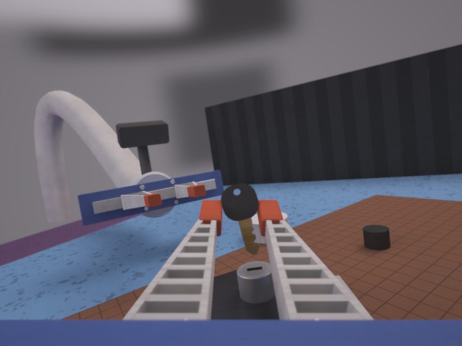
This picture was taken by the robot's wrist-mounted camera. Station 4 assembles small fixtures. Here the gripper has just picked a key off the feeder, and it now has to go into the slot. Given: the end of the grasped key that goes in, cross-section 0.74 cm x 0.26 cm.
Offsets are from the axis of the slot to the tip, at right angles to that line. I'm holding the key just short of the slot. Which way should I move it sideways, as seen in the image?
Left.
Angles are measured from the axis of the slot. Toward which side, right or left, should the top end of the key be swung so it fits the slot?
right
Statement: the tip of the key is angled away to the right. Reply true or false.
true
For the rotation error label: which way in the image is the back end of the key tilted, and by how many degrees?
Left, 9°
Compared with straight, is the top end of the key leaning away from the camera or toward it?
Away
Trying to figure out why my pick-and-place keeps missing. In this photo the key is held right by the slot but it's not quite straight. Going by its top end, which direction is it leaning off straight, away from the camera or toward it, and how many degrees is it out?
Away from the camera, 18°
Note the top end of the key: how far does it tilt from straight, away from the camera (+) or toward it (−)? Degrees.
18°
